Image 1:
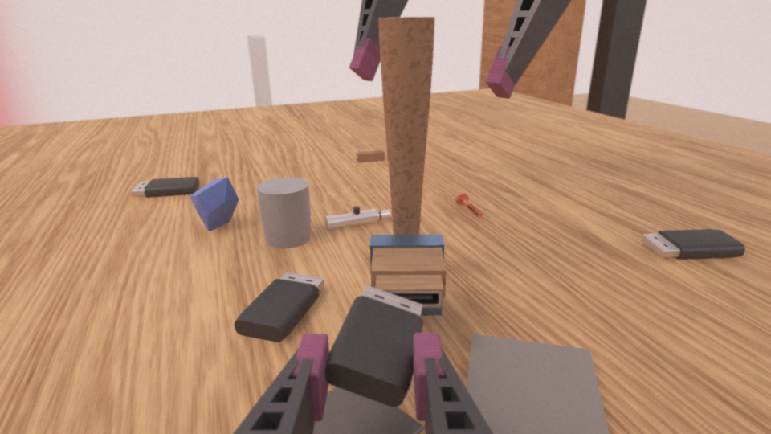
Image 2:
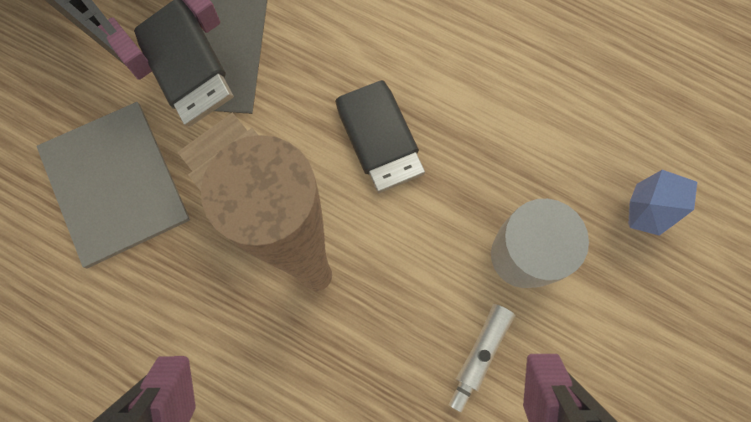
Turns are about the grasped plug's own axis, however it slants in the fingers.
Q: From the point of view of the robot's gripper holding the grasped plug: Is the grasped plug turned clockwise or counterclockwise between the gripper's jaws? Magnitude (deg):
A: 16° clockwise
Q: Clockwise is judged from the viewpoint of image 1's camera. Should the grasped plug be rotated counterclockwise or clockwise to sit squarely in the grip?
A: counterclockwise
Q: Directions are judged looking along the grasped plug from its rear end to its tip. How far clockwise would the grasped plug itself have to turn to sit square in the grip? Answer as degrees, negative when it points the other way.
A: -16
